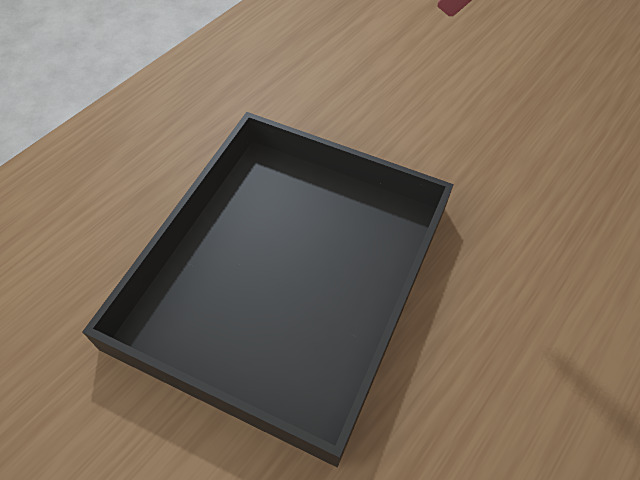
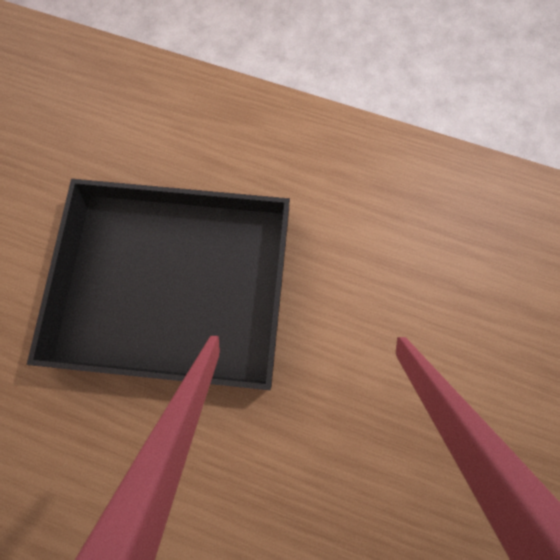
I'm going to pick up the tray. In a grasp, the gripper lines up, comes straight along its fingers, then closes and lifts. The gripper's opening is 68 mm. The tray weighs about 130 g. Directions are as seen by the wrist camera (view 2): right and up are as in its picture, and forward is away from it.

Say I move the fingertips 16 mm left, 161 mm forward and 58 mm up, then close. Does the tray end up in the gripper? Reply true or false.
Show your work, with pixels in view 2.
Open fingertips: (233, 240) and (314, 241)
Their height above the table: 10 mm
Way in: clear.
The fingers overlap it by 23 mm from their tips.
Width at the pads: 4 mm
Once gripped, the pads press on it head-on.
Weight: about 130 g
Center of mass: (172, 282)
The pads can hold that.
Answer: true

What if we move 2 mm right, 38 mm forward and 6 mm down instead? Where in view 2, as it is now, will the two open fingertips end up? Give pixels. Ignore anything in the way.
(236, 342) and (374, 343)

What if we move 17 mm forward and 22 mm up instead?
(225, 287) and (383, 287)
